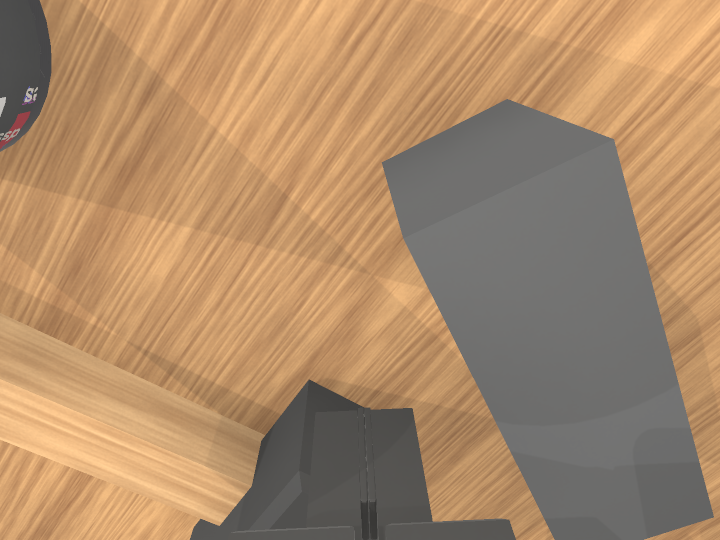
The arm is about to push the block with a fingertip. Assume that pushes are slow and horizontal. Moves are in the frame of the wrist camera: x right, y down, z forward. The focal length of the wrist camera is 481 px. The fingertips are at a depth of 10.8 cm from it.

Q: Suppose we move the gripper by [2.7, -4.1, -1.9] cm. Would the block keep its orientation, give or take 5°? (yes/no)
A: no

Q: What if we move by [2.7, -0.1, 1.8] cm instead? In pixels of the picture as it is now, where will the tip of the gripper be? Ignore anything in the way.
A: [465, 397]

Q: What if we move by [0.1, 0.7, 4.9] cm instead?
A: [366, 399]

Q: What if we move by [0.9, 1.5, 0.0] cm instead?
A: [405, 490]

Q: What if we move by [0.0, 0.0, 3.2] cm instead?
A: [363, 389]

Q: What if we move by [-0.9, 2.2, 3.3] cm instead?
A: [332, 464]
